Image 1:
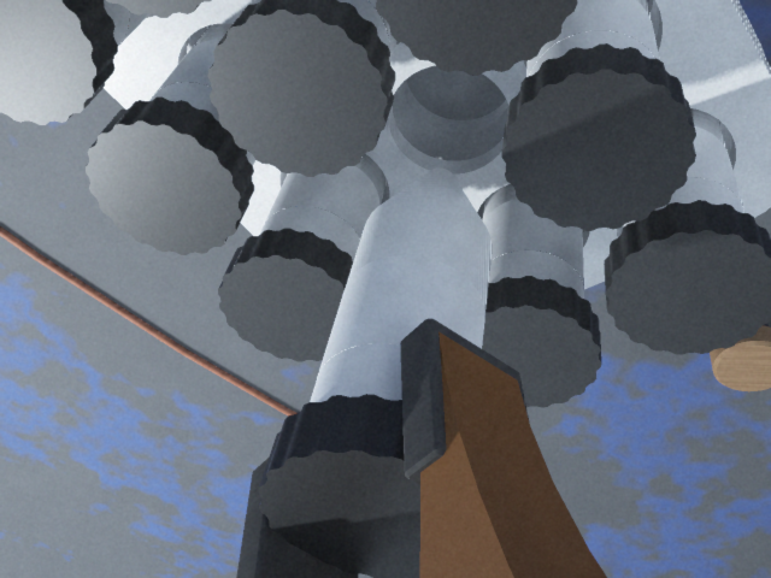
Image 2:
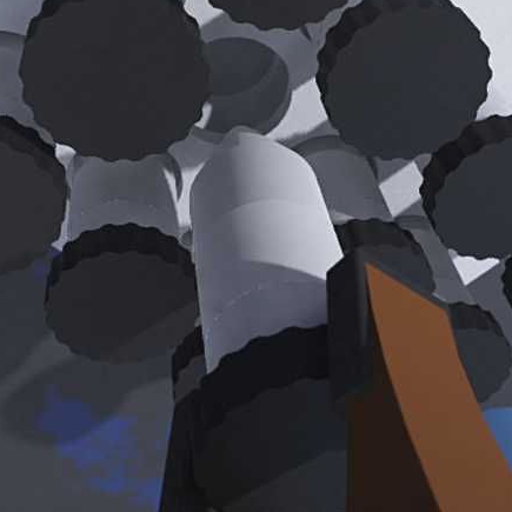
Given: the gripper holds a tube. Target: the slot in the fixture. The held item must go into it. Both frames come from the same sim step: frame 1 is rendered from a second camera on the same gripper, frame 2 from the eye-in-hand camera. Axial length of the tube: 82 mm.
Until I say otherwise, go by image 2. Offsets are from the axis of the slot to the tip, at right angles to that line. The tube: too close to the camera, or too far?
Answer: Too close
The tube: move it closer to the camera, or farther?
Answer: Farther
